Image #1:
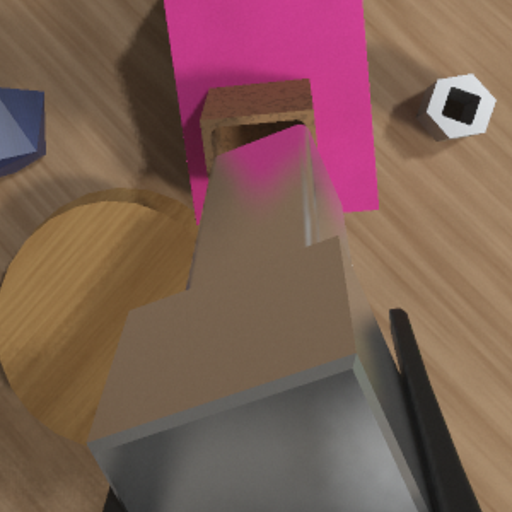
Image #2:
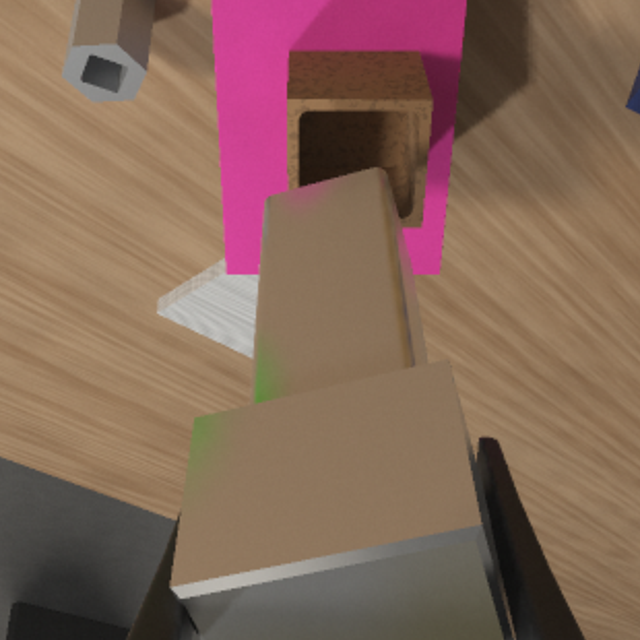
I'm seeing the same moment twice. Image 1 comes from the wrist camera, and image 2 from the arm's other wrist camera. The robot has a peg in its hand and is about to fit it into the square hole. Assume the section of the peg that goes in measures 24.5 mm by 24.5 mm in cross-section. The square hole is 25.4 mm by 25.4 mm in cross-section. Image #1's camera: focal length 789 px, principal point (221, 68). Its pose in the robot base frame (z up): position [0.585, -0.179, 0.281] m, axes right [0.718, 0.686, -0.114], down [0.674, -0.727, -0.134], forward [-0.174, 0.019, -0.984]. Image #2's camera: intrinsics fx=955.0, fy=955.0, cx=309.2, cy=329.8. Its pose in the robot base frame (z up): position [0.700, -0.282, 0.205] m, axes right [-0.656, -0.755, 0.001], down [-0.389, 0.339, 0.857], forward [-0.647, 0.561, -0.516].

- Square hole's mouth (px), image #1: (262, 168)
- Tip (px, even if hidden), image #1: (277, 184)
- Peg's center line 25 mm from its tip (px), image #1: (276, 233)
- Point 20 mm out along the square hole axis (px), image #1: (261, 200)
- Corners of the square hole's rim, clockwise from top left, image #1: (209, 127), (305, 118), (314, 207), (221, 215)
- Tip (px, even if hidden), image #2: (339, 233)
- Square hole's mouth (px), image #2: (357, 166)
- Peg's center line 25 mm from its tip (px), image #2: (343, 304)
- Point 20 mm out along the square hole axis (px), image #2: (361, 211)
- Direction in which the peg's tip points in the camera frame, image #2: [0.00, -0.58, 0.81]
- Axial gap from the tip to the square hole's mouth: 21.3 mm
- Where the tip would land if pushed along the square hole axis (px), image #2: (336, 184)
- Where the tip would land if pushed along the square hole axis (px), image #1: (277, 151)
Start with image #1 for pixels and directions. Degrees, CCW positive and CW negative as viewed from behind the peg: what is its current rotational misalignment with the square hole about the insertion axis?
17°
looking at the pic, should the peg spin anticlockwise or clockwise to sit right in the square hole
clockwise
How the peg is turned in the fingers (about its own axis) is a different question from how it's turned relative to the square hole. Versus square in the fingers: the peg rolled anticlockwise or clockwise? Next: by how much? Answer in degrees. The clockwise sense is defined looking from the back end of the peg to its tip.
Anticlockwise, 17°
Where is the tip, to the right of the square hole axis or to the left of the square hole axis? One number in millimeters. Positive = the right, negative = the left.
+3.8
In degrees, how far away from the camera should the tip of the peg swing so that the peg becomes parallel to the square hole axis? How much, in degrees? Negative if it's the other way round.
0
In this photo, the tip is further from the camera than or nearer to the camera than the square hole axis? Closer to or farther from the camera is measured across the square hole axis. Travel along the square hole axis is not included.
Nearer
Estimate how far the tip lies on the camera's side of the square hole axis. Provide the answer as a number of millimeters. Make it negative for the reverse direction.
+4.9
